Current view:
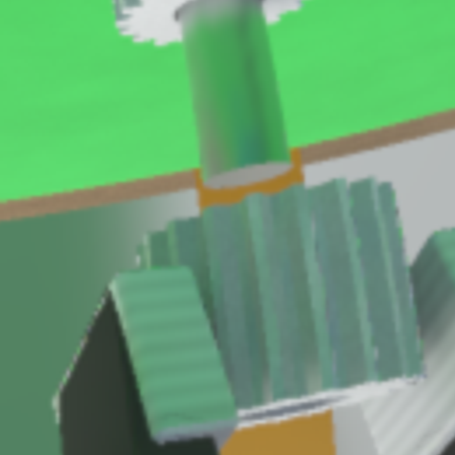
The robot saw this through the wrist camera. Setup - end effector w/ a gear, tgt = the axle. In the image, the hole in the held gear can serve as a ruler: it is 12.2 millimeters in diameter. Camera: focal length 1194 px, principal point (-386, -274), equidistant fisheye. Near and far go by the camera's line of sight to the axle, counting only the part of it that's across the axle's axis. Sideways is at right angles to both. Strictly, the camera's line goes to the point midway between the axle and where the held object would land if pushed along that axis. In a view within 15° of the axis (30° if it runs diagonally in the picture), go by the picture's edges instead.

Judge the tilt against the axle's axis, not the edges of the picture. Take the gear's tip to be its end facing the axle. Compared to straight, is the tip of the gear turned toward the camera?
No

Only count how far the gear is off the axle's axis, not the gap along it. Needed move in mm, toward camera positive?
-21.9 mm

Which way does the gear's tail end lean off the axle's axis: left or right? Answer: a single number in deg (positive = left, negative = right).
-1.3

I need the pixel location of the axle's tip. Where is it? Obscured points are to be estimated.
(247, 175)

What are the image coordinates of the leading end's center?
(265, 223)

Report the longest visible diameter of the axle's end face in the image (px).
90 px

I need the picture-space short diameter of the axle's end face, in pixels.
17 px

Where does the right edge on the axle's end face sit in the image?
(291, 166)

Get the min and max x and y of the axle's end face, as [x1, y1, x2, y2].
[203, 162, 291, 188]

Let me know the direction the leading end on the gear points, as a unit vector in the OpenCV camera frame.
[0.05, -0.77, 0.63]

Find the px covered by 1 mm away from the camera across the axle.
1.6

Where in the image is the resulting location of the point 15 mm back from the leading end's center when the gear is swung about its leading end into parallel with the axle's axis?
(282, 370)

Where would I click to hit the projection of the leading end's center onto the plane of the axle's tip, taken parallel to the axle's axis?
(252, 133)
